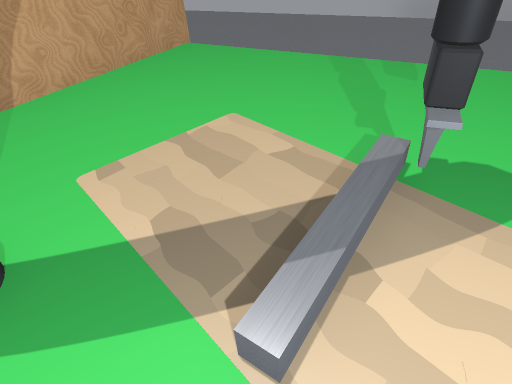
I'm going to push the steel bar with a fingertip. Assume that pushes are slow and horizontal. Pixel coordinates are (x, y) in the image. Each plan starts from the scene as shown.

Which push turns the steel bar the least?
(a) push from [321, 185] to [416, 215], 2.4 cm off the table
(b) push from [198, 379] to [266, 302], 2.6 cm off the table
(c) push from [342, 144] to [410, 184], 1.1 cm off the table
(b)

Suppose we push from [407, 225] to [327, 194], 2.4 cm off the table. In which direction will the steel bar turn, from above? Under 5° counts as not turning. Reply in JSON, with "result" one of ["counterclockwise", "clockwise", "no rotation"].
{"result": "counterclockwise"}

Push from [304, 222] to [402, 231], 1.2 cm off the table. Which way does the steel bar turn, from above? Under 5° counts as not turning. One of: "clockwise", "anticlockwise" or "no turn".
anticlockwise

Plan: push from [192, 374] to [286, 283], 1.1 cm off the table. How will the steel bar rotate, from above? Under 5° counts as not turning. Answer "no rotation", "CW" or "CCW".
no rotation

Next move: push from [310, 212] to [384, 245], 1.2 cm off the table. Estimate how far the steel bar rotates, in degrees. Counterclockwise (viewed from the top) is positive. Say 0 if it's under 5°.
13

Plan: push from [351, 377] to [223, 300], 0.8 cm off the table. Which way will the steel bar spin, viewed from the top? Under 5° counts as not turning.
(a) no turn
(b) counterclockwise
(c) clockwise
c

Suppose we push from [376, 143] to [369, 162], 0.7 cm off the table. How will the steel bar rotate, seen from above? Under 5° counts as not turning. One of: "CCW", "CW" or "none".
none
